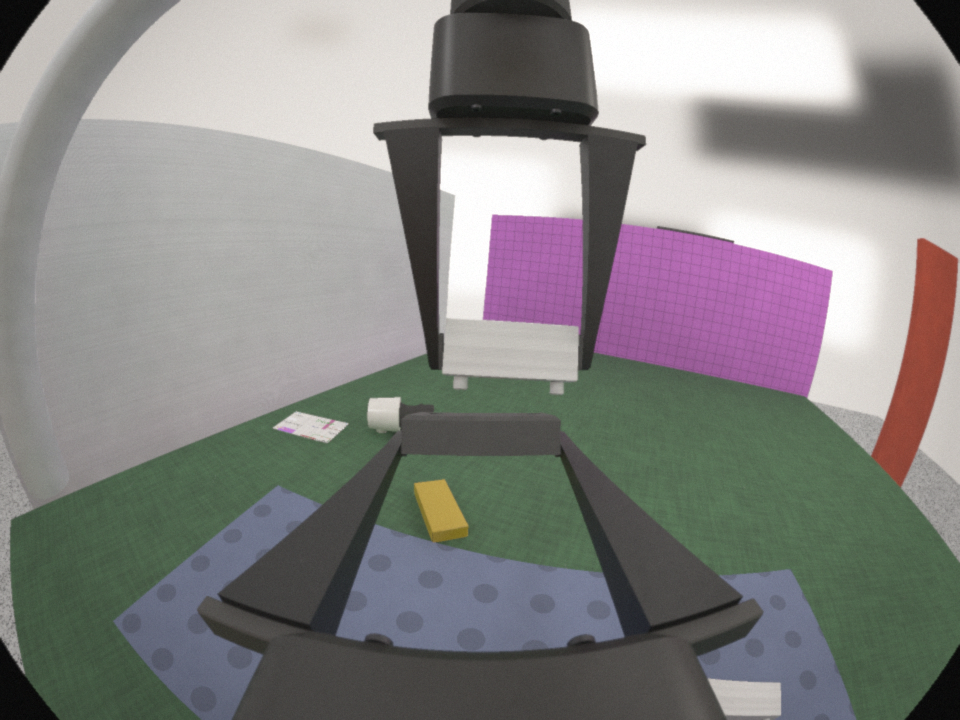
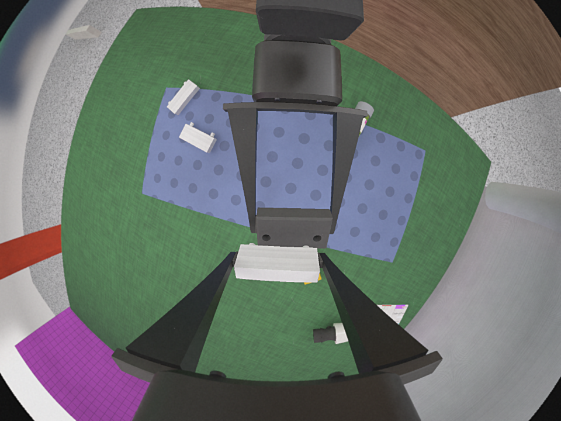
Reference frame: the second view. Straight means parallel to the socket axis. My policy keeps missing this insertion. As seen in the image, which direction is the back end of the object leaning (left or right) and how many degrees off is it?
Left, 3 degrees

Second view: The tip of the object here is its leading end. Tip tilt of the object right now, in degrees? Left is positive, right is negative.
-3°

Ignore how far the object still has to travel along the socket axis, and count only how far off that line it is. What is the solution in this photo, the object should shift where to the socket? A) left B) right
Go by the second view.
B

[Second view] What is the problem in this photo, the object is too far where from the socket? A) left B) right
A

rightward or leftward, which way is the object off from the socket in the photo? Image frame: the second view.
leftward
